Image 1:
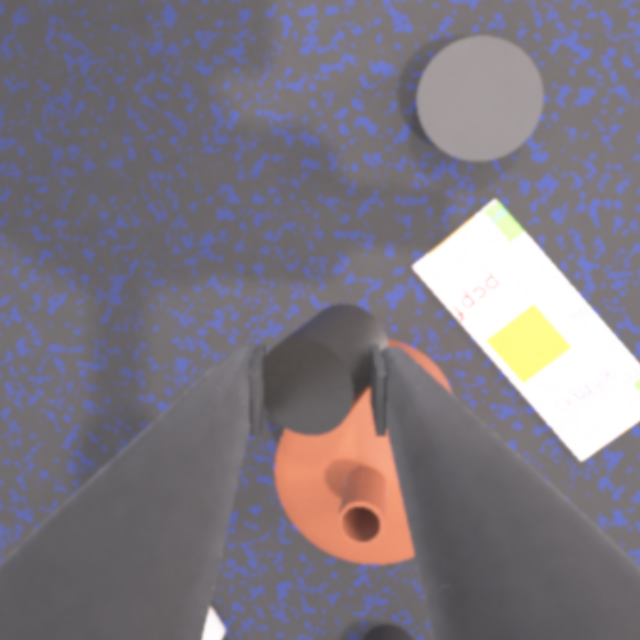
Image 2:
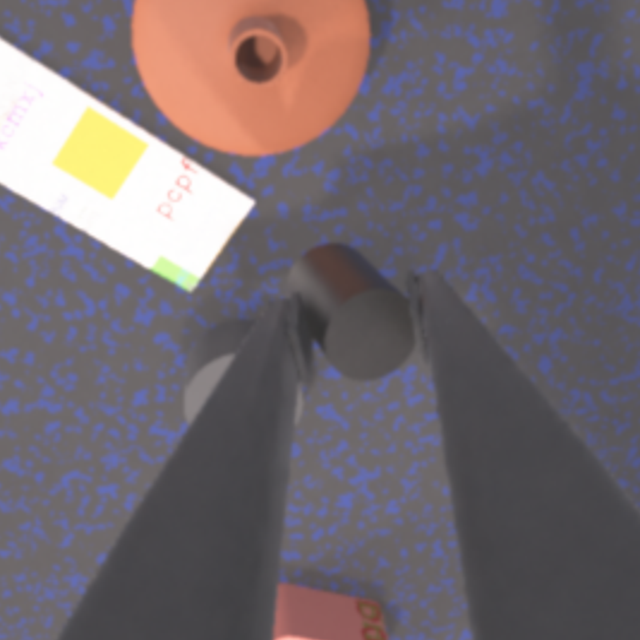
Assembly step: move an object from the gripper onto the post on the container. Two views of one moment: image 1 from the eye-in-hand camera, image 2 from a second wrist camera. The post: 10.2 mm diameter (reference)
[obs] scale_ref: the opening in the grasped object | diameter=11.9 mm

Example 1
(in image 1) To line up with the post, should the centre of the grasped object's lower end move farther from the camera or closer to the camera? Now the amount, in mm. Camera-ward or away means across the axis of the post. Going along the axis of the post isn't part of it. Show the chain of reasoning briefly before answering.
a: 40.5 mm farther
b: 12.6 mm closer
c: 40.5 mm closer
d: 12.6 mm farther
Leading end at [347, 344], post at [360, 524]
Gap along the axis ≈ 6.7 mm
Pushed straight on, it lands at [350, 334]
Its miss has a component of 182.4 px closer to the camera
Scale that way ≈ 4.5 px/mm
Offset = 182.4 / 4.5 = 40.5 mm
=> a
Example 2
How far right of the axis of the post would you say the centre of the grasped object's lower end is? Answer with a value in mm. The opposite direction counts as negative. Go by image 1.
-9.8
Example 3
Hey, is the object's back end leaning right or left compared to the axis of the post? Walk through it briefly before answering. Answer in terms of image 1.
Leading end at [347, 344]
20 mm back along its center line: [312, 379]
If it were straight, that would be at [335, 383]
The difference has a component of 23.4 px left
At about 5.96 px/mm, that's 23.4 / 5.96 = 3.9 mm
Its back end leans asin(3.9 / 20) = 11° that way, so its leading end points right
=> Left
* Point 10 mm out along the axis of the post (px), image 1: [356, 552]
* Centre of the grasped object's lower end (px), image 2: [328, 284]
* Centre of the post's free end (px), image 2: [258, 59]
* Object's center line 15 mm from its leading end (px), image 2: [355, 315]
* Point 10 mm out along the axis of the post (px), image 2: [261, 70]
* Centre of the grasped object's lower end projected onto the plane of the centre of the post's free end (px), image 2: [324, 270]
